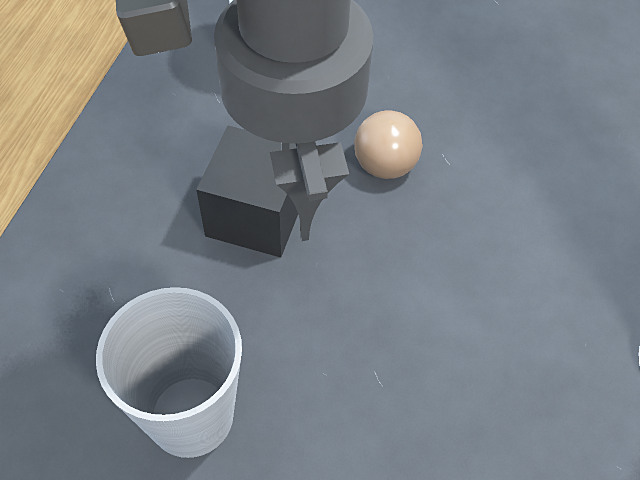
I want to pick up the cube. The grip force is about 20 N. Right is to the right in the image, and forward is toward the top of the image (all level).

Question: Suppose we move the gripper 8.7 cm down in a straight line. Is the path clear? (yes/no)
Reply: yes
